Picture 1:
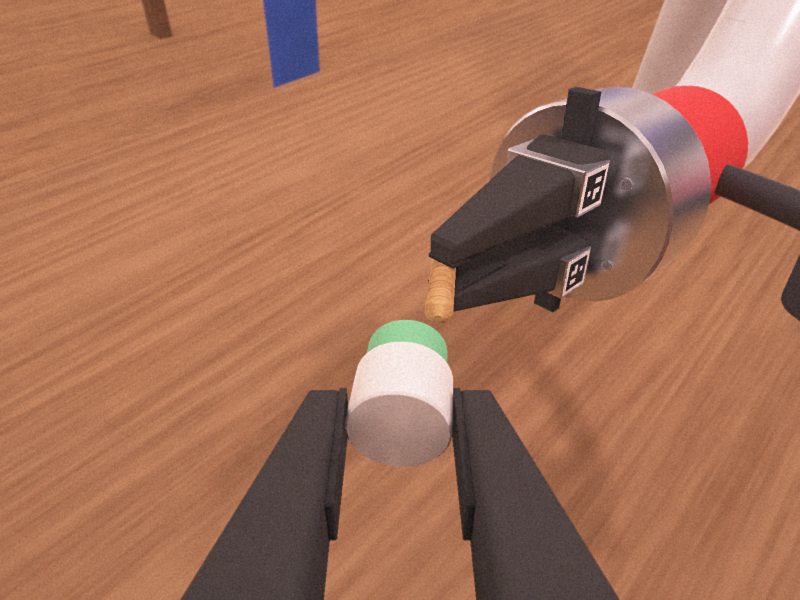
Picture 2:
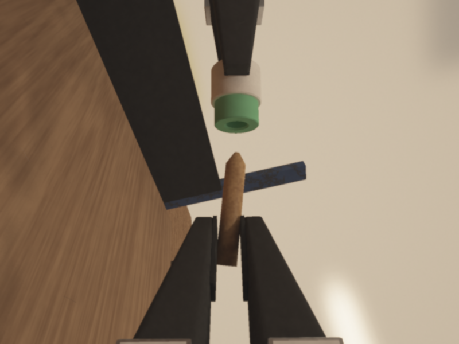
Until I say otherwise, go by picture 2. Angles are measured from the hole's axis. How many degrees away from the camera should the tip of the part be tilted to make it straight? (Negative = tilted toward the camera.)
-2°

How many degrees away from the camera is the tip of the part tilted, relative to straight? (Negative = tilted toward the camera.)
2°

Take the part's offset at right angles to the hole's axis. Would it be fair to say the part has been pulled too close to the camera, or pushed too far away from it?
pulled

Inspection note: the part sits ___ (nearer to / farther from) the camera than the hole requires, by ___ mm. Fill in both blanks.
Nearer to, 7 mm

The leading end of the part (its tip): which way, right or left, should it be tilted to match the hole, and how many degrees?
Left, 6°

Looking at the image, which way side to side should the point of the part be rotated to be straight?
Left

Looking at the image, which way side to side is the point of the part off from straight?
Right
